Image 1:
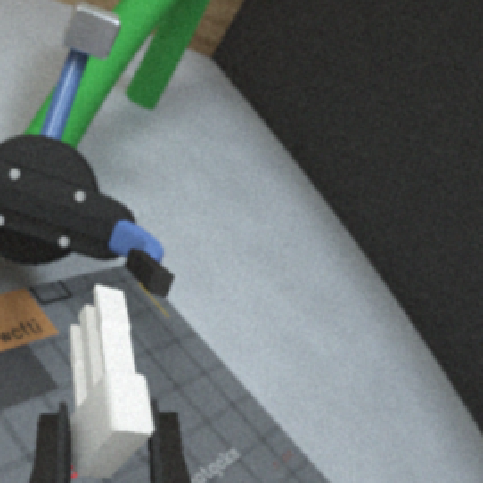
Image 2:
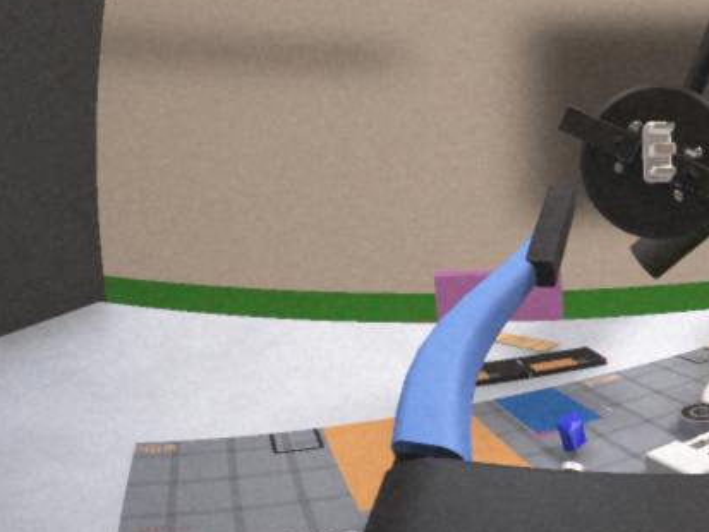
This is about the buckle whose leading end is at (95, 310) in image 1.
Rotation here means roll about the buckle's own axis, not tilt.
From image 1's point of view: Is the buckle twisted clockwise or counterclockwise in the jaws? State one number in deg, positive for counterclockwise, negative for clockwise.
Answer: -26.2
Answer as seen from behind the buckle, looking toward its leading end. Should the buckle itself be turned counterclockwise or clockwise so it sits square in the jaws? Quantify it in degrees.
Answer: Counterclockwise, 26.2°
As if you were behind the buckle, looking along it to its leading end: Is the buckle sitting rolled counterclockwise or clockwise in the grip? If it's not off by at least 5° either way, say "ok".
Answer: Clockwise
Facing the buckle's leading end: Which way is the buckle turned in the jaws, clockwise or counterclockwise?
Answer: Counterclockwise
